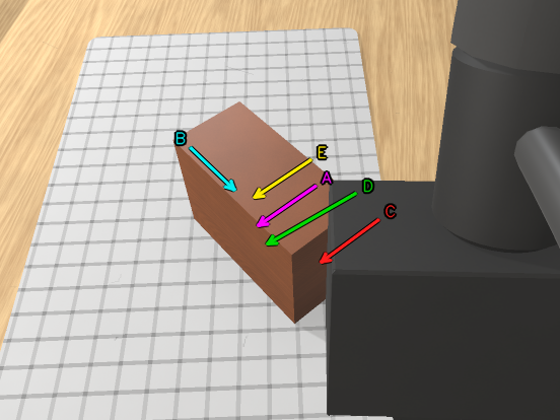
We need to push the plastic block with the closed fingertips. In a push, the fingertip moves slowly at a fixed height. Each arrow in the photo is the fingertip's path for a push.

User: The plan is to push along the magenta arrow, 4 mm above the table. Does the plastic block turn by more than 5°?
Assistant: Yes
